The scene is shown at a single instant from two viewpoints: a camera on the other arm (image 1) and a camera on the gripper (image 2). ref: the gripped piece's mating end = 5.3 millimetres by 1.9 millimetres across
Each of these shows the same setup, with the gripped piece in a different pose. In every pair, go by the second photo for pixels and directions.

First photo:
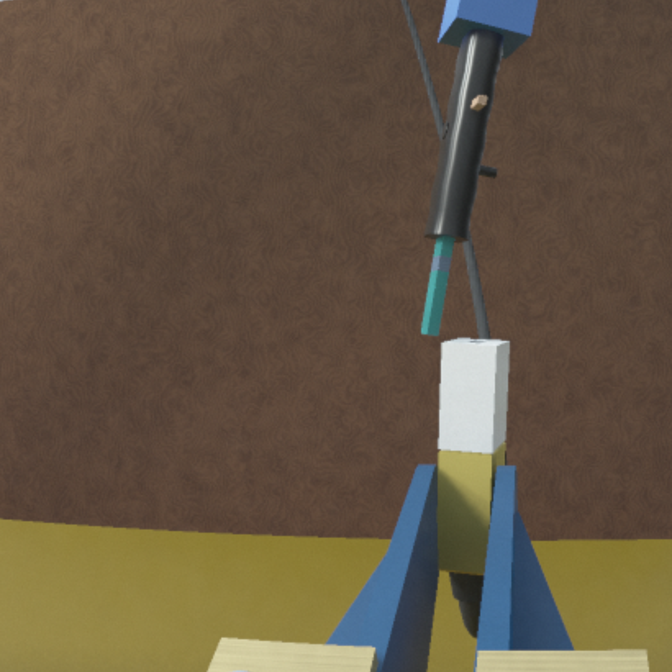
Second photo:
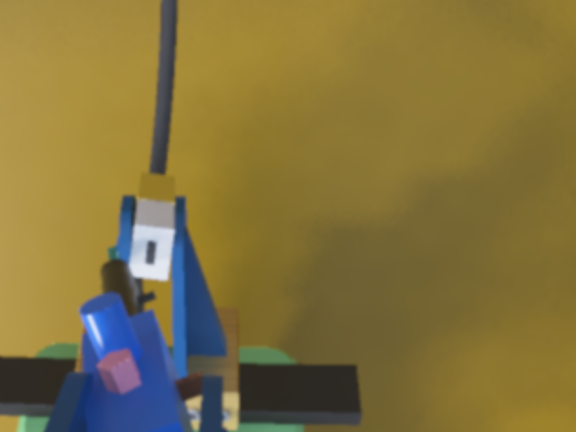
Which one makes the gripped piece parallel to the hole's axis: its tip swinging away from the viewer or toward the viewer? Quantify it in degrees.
4.7 degrees toward
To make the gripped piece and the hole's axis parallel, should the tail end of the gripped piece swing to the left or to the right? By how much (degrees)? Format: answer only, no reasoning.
6.1 degrees left
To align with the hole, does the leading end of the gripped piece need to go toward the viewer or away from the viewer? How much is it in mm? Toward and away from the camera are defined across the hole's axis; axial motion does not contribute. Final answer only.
2 mm toward
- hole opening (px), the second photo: (151, 253)
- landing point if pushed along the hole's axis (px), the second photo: (115, 256)

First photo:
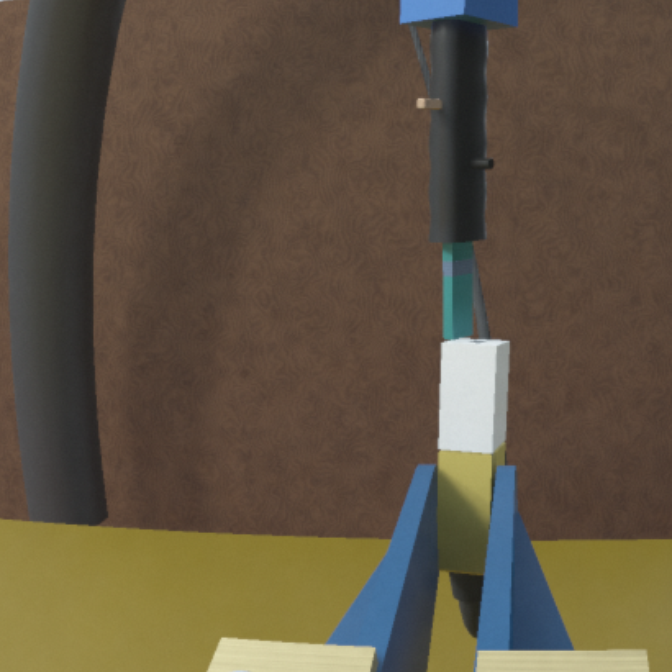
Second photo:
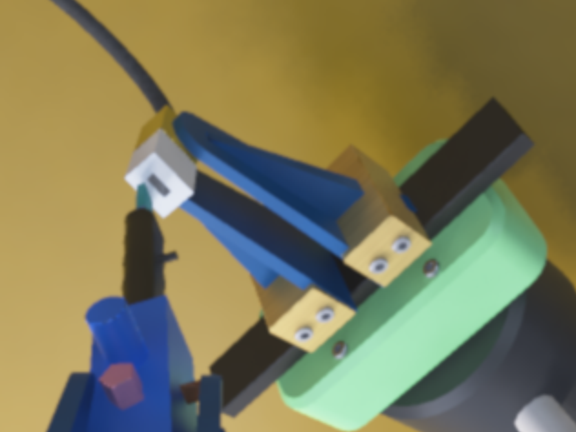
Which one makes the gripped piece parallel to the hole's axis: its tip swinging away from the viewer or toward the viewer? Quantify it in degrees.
5.4 degrees away
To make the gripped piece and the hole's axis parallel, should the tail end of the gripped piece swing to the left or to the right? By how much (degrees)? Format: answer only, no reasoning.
6.6 degrees left
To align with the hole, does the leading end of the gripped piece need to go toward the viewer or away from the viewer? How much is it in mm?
2 mm toward
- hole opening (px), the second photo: (158, 185)
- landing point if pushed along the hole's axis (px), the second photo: (145, 192)

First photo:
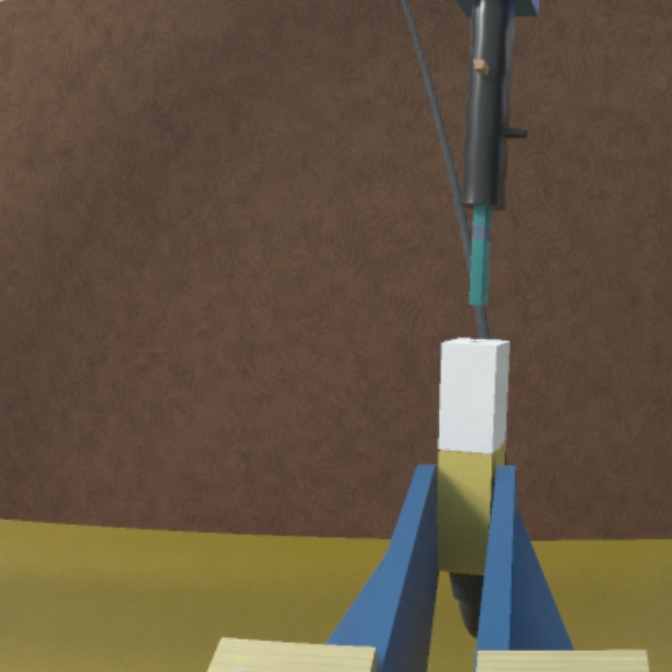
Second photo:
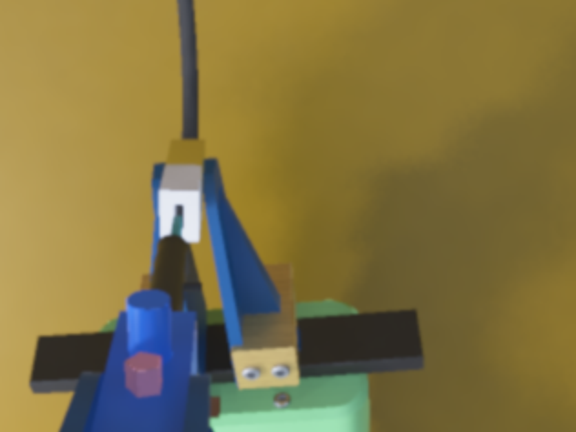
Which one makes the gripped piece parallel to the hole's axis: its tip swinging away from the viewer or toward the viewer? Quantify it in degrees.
0.0 degrees
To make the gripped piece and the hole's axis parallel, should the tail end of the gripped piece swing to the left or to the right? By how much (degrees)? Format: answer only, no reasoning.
0.0 degrees
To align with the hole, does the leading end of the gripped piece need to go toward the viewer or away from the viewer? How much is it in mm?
0 mm
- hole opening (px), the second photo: (179, 216)
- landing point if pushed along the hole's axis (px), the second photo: (179, 216)

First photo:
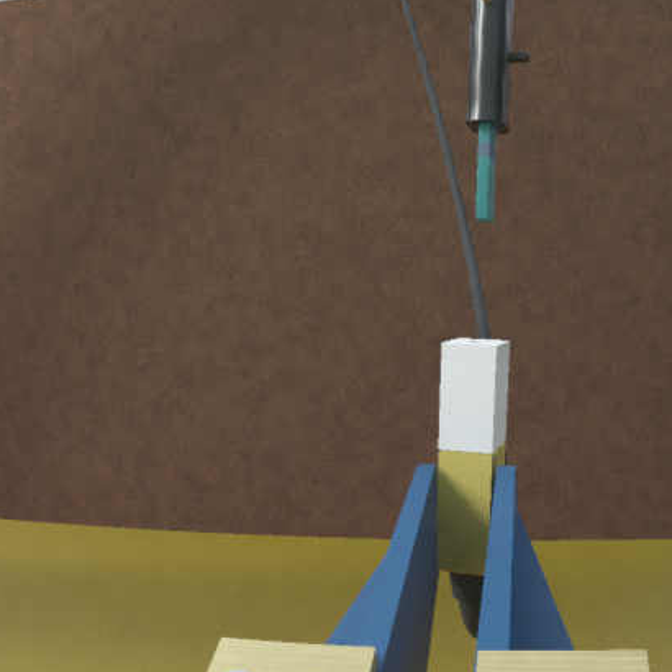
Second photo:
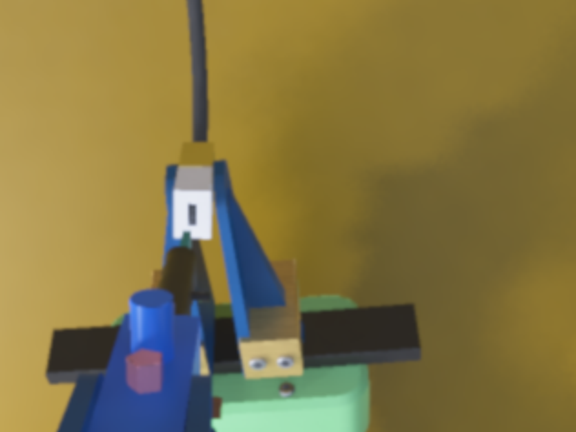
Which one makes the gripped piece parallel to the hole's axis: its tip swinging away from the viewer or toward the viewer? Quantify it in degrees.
2.6 degrees toward
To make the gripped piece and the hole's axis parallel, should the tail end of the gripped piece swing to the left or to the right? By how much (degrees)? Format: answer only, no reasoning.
1.9 degrees right
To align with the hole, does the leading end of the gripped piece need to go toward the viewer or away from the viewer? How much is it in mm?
2 mm away
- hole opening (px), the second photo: (192, 214)
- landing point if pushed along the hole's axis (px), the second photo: (191, 207)

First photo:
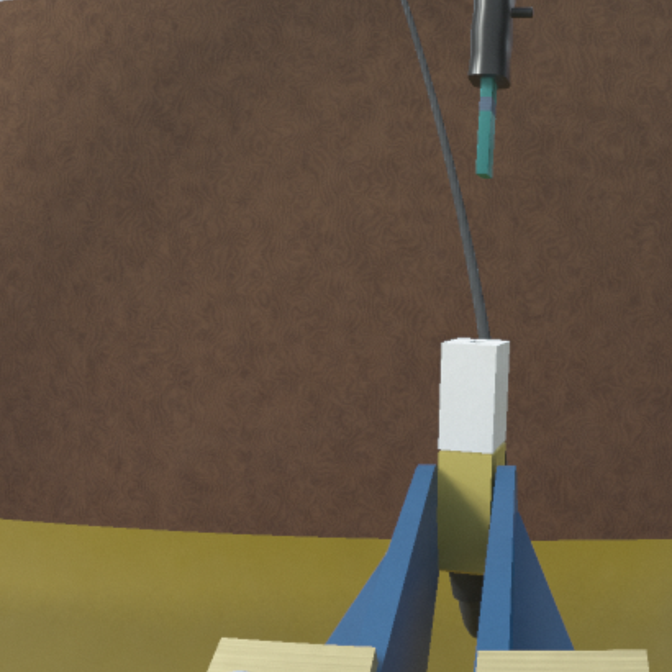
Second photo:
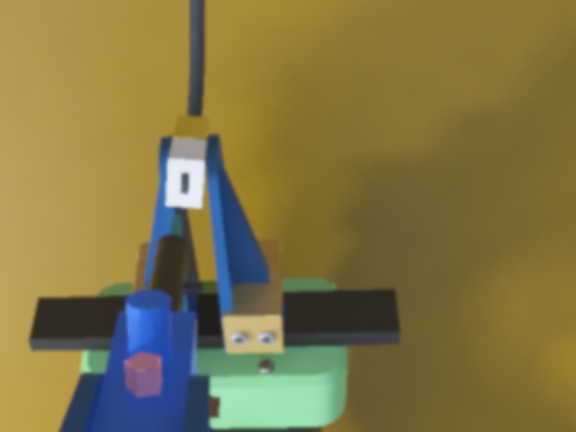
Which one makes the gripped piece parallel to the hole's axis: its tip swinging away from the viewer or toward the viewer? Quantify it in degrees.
0.0 degrees
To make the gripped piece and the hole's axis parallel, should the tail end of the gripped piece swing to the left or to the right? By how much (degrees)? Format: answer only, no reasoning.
0.0 degrees
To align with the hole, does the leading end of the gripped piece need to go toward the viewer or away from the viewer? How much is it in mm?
0 mm
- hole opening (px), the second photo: (184, 183)
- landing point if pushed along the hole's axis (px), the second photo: (184, 183)
